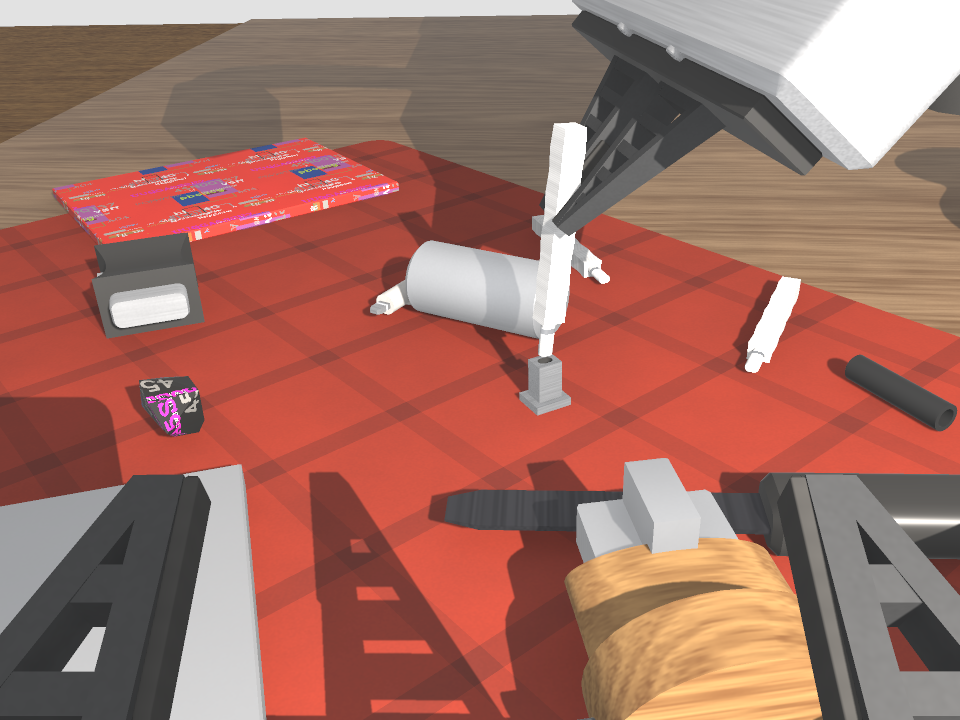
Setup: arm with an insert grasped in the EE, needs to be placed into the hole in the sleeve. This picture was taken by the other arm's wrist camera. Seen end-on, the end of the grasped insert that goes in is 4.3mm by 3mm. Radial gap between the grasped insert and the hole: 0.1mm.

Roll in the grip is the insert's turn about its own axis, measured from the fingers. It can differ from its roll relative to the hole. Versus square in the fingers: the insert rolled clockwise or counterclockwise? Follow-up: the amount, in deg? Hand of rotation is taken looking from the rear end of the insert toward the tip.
Can't tell exactly from this view: somewhere between 6.0° clockwise and 26.0° counterclockwise. A closer look or another angle would help.
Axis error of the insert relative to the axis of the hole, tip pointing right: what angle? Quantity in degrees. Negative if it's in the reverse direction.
-5.7
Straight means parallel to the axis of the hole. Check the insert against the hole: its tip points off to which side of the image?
Left
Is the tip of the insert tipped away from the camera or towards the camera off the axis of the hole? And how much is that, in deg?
1.9° towards
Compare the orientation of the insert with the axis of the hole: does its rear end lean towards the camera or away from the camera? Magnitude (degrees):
1.9° away
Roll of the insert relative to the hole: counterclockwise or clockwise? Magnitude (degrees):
Hard to tell from this view: probably between 4.0° clockwise and 27.0° counterclockwise. A closer look or another angle would help.
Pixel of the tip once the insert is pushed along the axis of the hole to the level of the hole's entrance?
[544, 360]
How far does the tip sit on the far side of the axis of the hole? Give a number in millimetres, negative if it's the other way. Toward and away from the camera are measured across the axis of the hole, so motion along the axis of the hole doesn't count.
0
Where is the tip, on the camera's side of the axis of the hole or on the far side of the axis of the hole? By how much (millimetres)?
0 mm
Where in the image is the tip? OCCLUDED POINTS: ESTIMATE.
[544, 353]
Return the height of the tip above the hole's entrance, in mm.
2
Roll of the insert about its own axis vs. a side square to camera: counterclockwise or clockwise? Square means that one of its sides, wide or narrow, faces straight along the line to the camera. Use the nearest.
counterclockwise
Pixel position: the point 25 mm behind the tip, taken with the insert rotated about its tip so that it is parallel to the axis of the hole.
[544, 274]
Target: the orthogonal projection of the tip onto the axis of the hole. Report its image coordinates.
[545, 353]
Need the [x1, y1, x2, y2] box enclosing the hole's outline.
[537, 357, 552, 363]
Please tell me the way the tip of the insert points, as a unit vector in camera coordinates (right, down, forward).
[-0.07, 0.89, 0.46]
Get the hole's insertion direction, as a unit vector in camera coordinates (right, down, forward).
[0.03, 0.87, 0.48]
